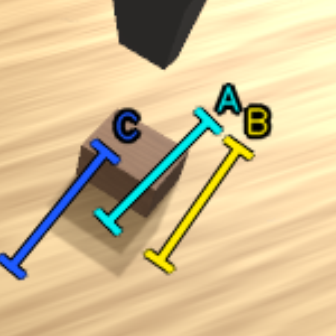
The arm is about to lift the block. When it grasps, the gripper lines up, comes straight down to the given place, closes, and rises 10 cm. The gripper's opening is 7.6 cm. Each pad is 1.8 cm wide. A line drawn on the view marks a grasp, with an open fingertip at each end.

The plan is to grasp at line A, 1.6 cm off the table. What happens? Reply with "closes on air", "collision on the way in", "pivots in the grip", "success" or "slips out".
success
